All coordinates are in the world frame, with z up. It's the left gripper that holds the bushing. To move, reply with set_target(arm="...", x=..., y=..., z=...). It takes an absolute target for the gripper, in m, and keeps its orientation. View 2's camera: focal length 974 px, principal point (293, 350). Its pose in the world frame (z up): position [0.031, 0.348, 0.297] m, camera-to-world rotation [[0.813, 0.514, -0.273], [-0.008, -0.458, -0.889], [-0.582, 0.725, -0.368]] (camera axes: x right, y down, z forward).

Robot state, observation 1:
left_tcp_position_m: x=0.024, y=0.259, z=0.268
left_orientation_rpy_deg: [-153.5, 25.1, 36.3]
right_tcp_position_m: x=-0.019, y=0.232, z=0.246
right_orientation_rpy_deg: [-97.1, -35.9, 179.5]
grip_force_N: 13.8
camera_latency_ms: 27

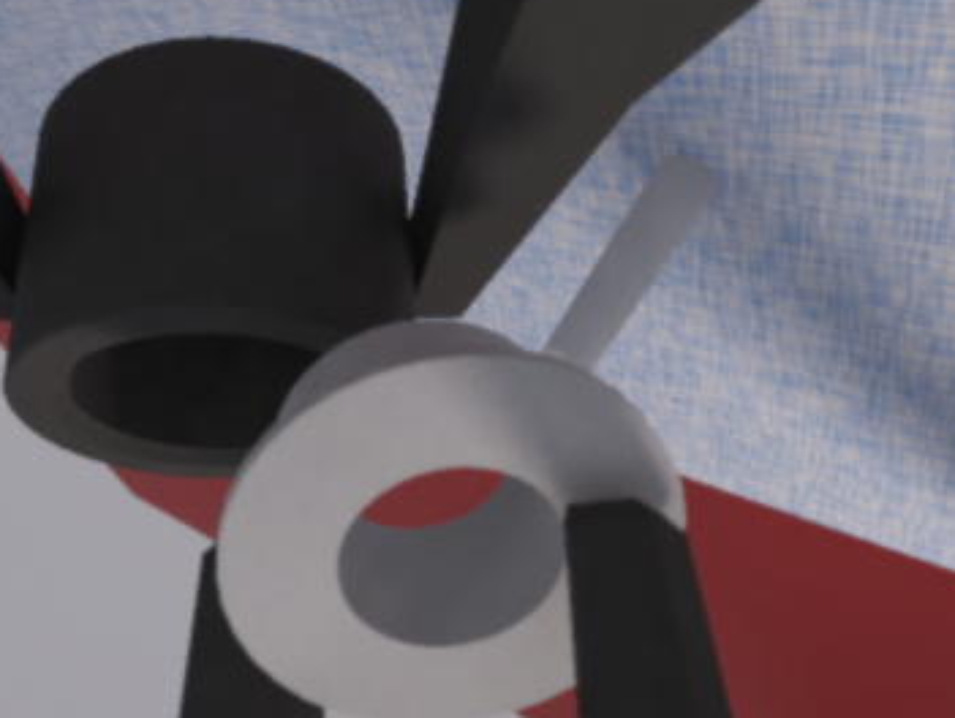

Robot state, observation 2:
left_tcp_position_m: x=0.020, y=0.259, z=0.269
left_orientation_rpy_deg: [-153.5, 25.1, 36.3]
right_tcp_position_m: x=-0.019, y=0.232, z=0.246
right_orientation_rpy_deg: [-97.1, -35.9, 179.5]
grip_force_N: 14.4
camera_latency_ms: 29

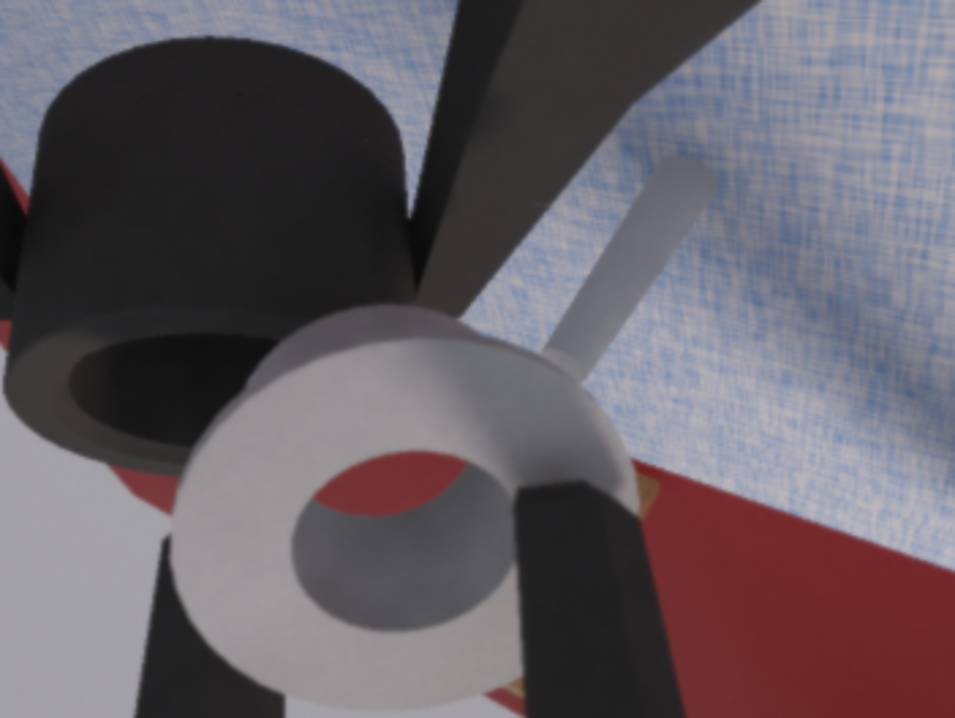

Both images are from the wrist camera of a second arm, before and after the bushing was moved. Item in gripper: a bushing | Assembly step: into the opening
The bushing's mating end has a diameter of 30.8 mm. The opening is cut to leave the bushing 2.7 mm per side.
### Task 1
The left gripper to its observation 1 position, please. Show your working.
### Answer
Now at x=0.020, y=0.259, z=0.269
Move by x=0.004, y=0.000, z=-0.001
x: 0.020 + 0.004 = 0.024
y: 0.259 + 0.000 = 0.259
z: 0.269 - 0.001 = 0.268
Answer: set_target(arm="left", x=0.024, y=0.259, z=0.268)

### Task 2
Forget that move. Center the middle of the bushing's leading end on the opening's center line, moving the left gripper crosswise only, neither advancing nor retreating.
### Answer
set_target(arm="left", x=0.005, y=0.243, z=0.280)

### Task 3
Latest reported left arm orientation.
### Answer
[-153.5, 25.1, 36.3]
